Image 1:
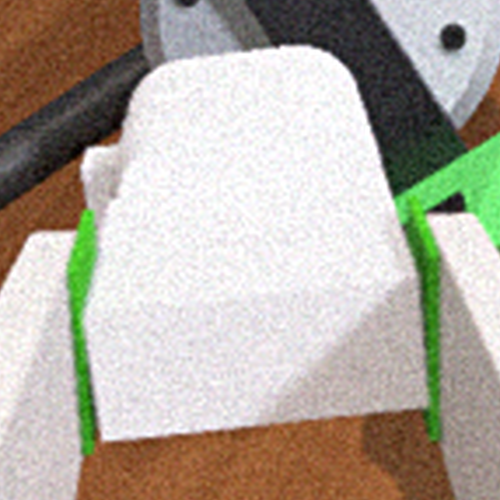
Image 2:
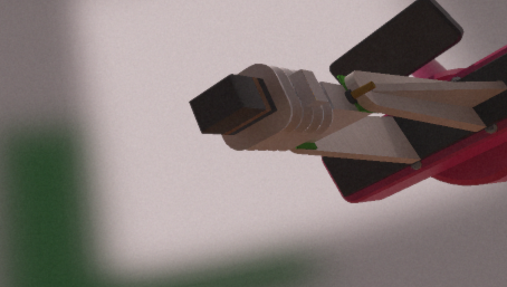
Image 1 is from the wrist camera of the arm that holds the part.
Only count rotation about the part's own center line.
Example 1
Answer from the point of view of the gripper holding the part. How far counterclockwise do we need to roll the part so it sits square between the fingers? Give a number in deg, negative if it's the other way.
-4
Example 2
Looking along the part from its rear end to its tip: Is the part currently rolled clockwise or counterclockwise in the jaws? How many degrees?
4 degrees counterclockwise
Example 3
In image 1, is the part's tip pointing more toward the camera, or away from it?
Away
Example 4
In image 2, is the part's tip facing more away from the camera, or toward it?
Toward
